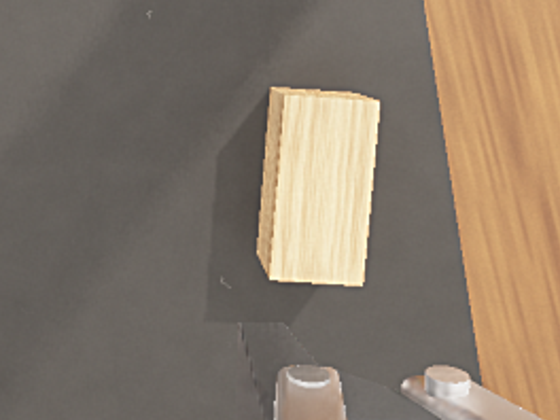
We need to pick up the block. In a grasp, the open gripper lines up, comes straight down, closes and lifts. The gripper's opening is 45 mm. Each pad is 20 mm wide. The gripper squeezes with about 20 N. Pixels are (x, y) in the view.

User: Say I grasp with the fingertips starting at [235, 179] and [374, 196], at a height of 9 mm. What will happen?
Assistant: It's held firmly, and lifts cleanly.
